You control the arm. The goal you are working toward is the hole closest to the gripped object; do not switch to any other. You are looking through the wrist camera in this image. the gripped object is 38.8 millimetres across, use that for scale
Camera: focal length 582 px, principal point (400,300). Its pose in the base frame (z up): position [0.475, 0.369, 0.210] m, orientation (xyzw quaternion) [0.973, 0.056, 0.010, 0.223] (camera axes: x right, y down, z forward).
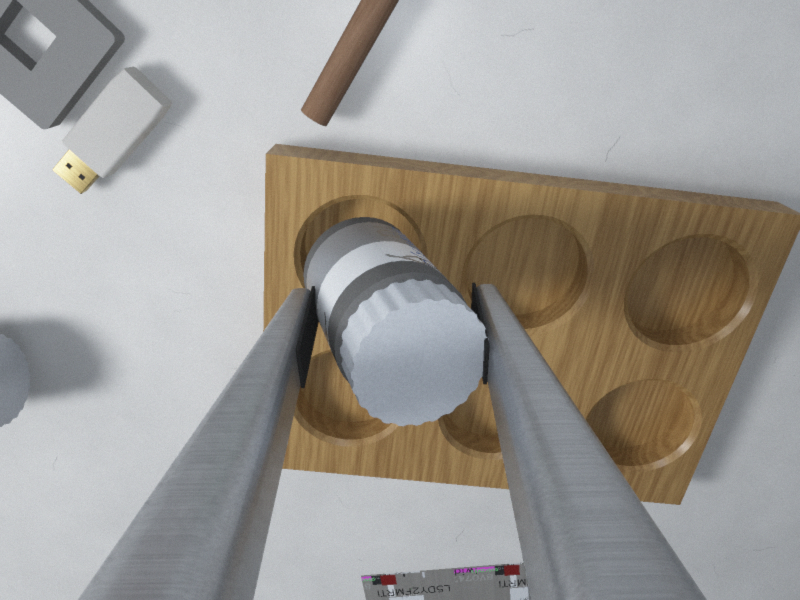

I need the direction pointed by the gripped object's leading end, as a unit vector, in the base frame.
[-0.31, -0.03, -0.95]
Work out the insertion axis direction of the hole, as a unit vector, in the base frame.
[0.00, 0.00, -1.00]
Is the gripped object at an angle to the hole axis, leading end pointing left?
yes
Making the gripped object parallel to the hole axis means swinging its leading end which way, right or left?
right
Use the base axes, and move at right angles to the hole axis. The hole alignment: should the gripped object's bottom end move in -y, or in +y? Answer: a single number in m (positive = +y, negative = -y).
0.000
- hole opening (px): (360,260)
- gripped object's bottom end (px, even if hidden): (359,269)
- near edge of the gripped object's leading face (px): (366,221)
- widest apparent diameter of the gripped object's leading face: 101 px
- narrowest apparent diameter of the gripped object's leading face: 90 px
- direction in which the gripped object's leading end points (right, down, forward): [-0.31, -0.42, 0.85]
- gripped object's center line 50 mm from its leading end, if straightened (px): (346,342)
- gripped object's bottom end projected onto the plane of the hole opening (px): (360,260)
